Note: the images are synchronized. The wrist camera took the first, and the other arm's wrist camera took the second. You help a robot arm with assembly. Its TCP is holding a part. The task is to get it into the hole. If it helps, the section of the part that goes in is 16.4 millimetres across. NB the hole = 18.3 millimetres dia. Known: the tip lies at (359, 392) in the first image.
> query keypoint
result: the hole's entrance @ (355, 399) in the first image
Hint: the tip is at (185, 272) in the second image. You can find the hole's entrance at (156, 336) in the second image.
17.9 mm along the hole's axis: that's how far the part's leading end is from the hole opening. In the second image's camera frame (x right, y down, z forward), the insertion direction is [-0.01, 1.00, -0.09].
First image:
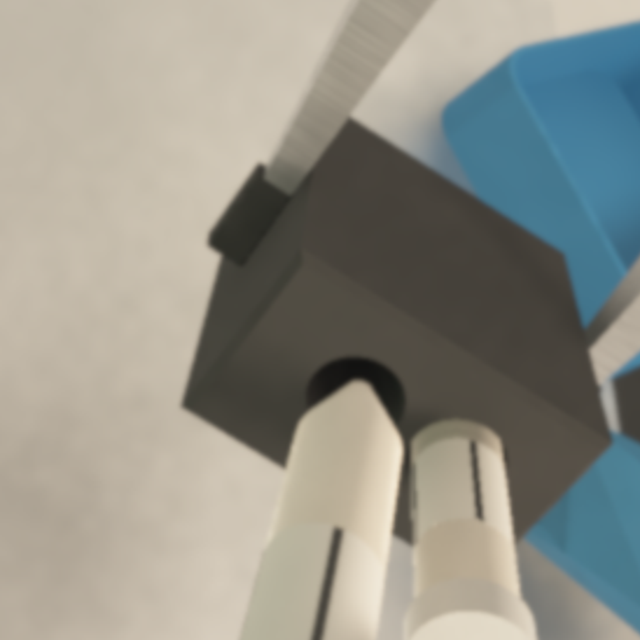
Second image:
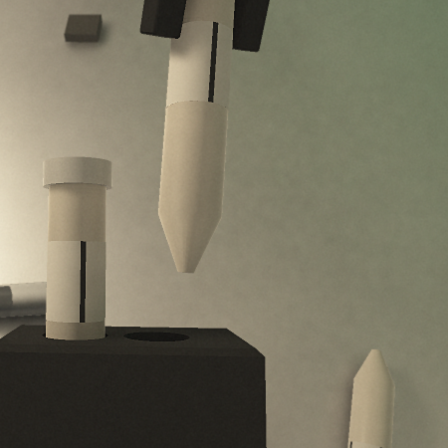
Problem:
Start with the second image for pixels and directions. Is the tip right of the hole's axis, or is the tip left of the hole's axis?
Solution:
right
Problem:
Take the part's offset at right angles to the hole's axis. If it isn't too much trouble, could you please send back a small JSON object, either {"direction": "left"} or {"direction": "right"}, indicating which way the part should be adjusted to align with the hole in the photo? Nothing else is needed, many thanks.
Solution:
{"direction": "left"}
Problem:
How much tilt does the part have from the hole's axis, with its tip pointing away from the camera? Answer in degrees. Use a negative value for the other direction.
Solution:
-3
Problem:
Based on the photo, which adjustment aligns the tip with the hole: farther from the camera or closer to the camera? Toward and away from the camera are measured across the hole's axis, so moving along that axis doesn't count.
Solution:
farther
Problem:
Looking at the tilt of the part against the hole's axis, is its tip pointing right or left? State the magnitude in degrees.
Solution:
4° left
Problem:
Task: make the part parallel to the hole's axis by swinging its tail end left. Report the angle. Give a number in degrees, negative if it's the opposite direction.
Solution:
4
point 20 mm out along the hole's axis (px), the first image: (352, 468)
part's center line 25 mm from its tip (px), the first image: (339, 488)
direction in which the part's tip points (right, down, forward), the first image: [0.21, -0.36, 0.91]
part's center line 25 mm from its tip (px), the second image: (192, 177)
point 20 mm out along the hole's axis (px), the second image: (156, 263)
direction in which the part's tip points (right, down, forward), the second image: [-0.09, 0.99, -0.13]
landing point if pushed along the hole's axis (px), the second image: (186, 343)
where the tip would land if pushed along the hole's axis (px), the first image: (361, 334)
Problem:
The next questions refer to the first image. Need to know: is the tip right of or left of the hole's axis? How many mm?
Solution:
0.6 mm right
